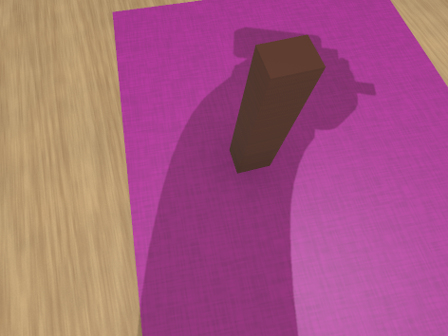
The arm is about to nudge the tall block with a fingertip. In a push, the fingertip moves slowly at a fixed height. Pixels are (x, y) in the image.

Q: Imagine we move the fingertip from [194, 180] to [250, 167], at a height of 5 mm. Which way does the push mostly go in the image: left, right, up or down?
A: right

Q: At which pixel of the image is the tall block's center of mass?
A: [264, 119]

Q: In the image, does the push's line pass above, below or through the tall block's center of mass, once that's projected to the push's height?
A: Below it

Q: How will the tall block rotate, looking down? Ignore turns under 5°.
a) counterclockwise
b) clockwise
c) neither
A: a
